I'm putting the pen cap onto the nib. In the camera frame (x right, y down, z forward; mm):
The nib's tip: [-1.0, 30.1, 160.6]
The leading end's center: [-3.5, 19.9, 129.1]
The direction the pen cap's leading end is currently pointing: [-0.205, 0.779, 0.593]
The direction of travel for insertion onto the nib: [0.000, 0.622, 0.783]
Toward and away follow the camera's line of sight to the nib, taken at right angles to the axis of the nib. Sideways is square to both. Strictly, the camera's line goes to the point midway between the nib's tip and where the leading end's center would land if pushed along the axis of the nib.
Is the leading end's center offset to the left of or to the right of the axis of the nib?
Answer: Left
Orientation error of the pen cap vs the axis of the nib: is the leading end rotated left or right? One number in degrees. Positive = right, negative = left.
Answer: -12
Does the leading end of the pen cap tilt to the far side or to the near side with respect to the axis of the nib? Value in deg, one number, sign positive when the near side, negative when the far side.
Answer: +14
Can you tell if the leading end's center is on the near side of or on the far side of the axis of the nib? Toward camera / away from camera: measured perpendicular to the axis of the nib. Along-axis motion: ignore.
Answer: Near side
